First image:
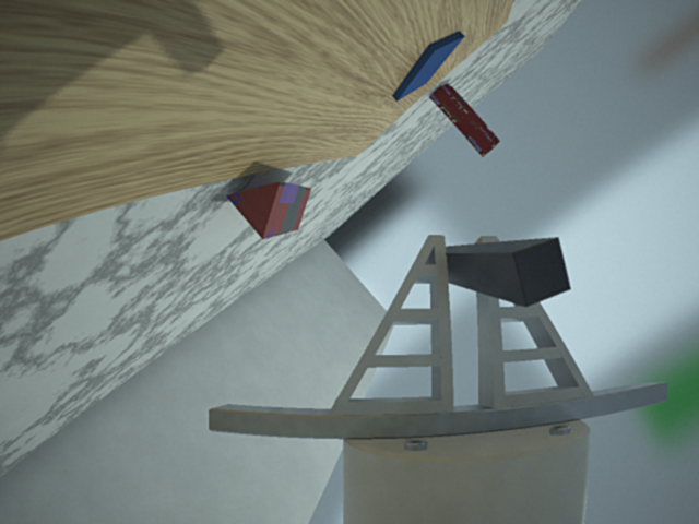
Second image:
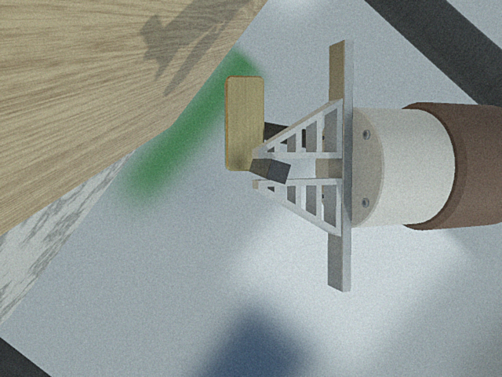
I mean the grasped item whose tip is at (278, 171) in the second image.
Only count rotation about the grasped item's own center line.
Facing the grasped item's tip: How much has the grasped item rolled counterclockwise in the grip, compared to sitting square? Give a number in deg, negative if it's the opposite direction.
-17.2

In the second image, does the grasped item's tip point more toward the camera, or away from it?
toward
